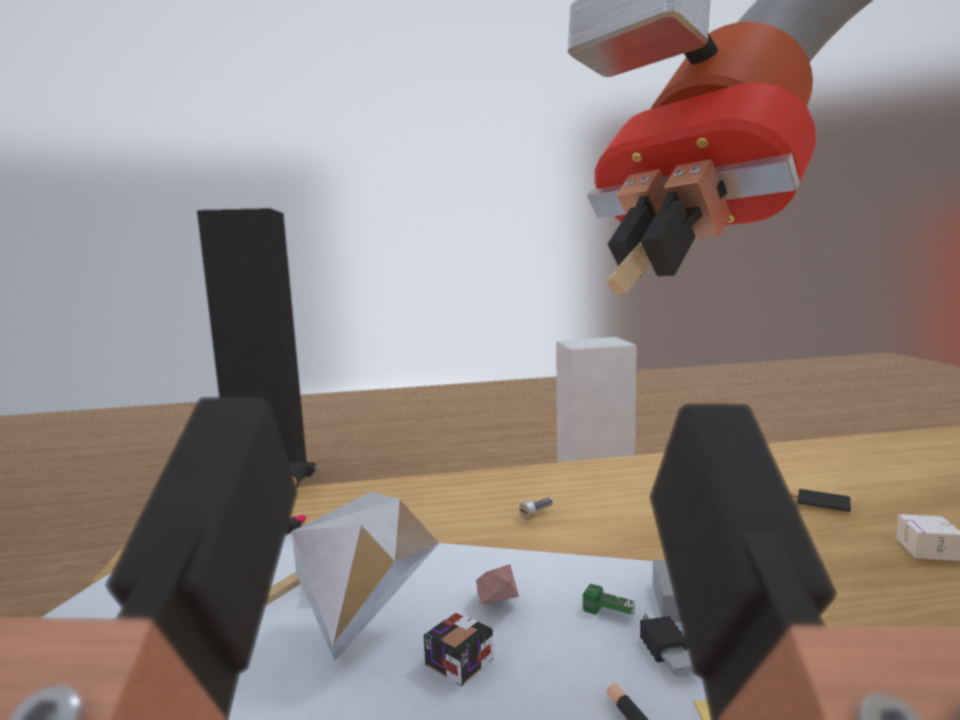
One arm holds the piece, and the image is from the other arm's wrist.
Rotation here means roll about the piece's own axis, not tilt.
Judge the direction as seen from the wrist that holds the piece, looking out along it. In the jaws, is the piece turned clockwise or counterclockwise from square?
Clockwise
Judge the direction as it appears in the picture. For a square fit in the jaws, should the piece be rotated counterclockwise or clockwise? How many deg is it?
23 deg clockwise
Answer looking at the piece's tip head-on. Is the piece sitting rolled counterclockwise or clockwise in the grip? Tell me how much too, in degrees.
23 deg counterclockwise
